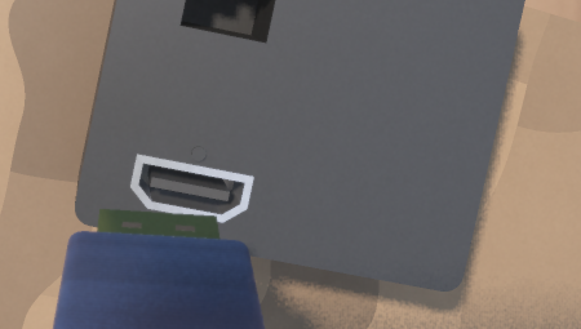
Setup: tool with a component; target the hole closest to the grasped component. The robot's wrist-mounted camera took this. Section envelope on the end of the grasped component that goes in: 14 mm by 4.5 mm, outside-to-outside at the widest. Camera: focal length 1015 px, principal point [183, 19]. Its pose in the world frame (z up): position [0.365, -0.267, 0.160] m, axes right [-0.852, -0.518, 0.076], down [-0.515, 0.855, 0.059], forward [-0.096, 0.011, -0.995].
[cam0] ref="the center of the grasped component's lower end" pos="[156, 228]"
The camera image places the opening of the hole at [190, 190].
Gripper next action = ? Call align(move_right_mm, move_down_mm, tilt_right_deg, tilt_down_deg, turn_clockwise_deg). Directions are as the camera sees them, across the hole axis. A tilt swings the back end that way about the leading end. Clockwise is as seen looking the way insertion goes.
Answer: align(5.7, -0.2, 3, -10, 8)
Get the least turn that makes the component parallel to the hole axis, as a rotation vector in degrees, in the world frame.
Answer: [10, 3, 0]
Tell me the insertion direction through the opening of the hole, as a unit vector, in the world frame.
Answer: [0.00, 0.00, -1.00]
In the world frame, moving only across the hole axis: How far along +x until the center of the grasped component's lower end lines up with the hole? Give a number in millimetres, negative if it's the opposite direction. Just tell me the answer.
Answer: -5
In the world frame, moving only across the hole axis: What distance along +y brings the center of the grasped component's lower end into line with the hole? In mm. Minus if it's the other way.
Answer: -3
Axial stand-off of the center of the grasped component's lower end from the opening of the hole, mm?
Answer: Hard to tell when looking along the axis: roughly 13 to 29 mm. A look from the side would settle it.
